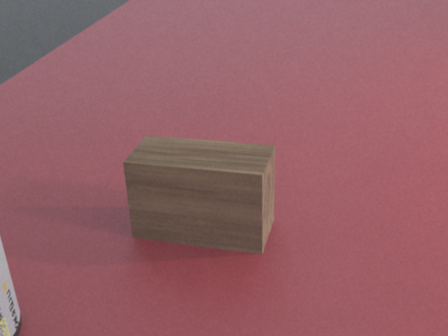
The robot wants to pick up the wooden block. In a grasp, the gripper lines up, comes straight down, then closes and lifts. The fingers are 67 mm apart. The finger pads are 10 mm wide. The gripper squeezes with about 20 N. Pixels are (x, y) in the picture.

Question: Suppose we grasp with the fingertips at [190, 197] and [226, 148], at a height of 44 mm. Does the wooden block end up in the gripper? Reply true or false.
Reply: true
